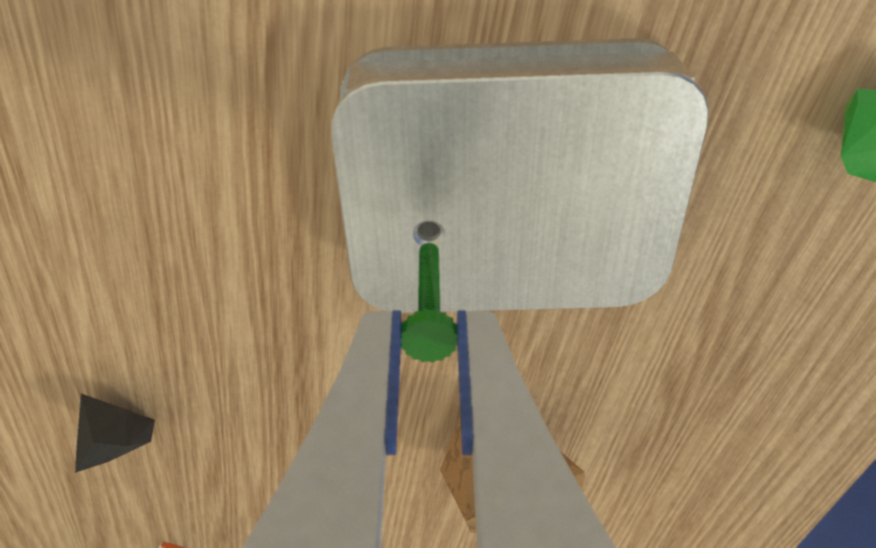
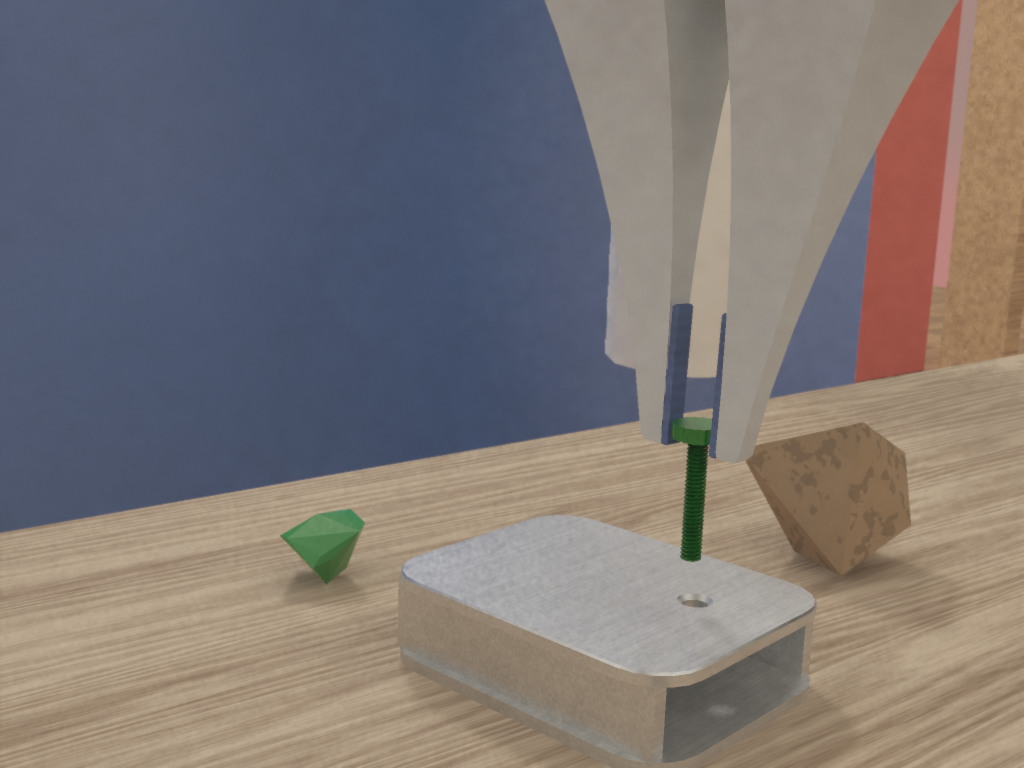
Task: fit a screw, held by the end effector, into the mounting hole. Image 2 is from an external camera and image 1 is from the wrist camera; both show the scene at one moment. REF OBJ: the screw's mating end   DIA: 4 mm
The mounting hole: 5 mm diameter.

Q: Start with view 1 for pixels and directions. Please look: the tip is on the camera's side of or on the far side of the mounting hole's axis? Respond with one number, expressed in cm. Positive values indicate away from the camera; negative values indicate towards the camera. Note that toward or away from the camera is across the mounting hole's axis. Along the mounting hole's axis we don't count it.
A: -0.23

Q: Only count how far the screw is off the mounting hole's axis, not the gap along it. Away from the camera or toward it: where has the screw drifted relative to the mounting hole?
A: Toward it

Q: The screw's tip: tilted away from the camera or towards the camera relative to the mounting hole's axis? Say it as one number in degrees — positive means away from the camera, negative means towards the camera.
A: 0
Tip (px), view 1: [429, 250]
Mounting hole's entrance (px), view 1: [428, 234]
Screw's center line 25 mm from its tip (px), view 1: [429, 339]
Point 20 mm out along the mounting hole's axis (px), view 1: [429, 295]
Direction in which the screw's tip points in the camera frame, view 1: [0.00, -0.62, 0.78]
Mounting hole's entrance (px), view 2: [695, 600]
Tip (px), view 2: [690, 558]
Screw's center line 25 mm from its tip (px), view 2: [699, 427]
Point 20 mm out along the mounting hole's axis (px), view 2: [702, 498]
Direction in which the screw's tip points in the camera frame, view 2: [-0.03, 0.97, 0.22]
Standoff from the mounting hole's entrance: 0.89 cm
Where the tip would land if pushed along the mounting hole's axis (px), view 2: [687, 603]
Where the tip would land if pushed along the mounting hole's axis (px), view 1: [428, 224]
